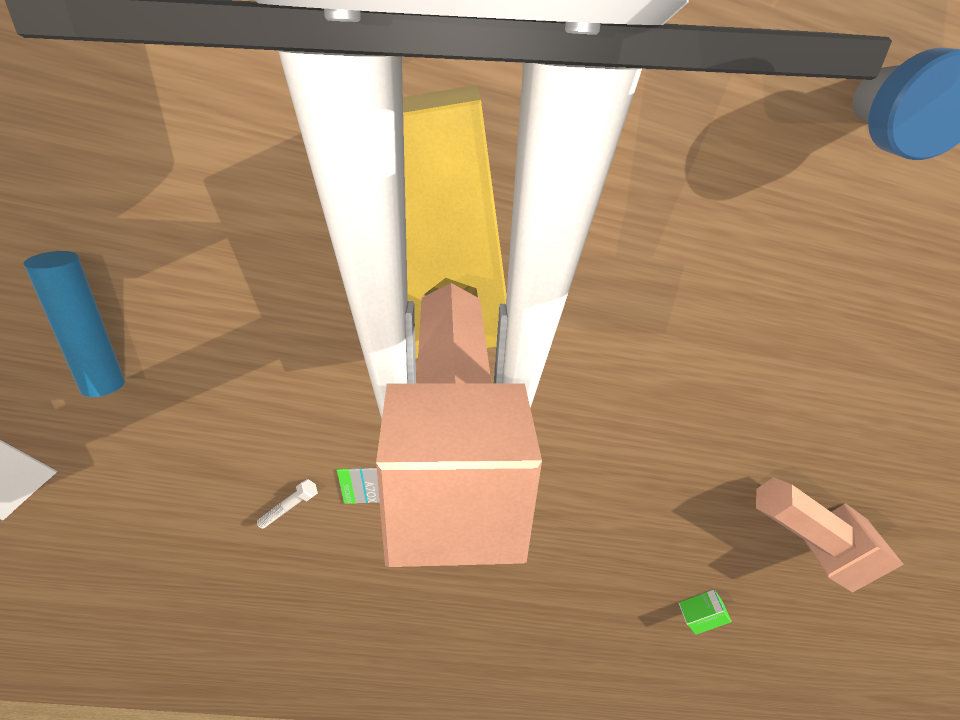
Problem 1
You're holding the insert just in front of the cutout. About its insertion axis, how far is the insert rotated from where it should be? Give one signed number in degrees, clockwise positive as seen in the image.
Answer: +11°
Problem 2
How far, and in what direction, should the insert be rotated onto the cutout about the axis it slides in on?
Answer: 11 degrees counterclockwise
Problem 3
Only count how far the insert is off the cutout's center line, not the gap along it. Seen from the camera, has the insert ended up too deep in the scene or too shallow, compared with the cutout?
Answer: Too shallow
